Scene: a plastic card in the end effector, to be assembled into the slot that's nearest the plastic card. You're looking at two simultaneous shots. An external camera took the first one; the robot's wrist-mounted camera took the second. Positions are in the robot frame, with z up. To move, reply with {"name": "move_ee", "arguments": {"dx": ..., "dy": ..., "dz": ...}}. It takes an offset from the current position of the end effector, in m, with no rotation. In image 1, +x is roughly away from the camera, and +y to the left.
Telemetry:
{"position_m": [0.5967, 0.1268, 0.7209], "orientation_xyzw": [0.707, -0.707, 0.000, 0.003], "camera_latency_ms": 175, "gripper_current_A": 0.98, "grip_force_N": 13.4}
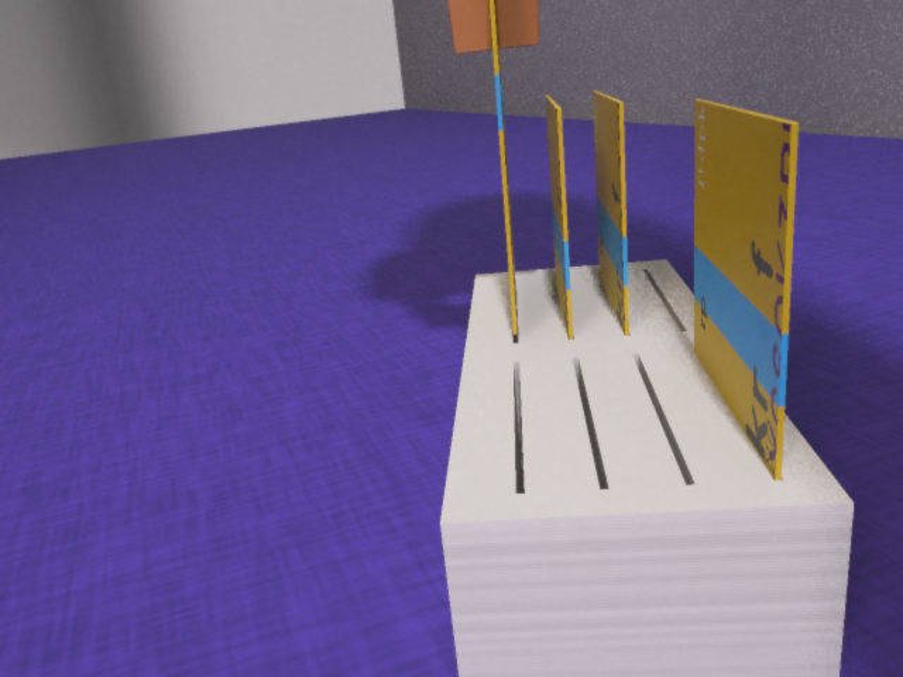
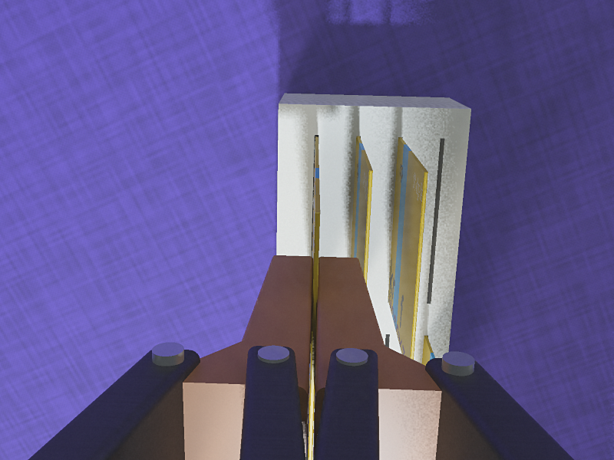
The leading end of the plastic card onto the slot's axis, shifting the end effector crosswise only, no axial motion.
{"name": "move_ee", "arguments": {"dx": 0.0000, "dy": 0.0001, "dz": 0.0000}}
